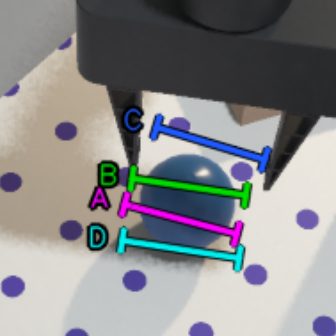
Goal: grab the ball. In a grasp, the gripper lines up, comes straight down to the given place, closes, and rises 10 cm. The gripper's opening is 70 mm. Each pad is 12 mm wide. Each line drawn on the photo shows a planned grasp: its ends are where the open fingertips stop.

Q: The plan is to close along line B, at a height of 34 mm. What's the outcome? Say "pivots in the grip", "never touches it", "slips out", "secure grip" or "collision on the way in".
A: secure grip
